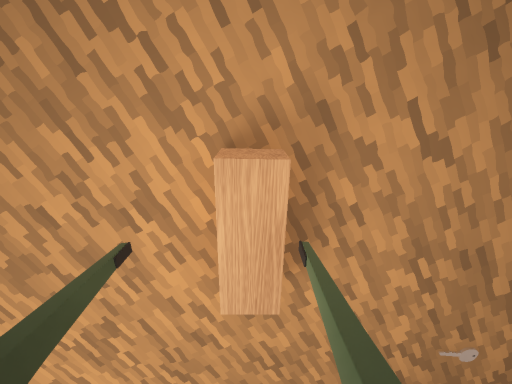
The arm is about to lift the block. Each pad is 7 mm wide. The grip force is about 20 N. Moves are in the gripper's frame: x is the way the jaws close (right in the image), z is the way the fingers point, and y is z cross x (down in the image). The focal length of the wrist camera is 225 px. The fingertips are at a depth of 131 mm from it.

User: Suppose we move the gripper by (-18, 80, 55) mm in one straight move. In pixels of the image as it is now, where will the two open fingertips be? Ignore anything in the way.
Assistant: (158, 287) and (262, 286)

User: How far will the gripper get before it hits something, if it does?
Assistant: About 85 mm

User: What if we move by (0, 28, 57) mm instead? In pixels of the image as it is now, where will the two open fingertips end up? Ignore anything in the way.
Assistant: (171, 236) and (283, 235)

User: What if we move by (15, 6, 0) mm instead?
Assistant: (159, 255) and (323, 253)

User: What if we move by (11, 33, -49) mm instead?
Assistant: (115, 378) and (342, 375)
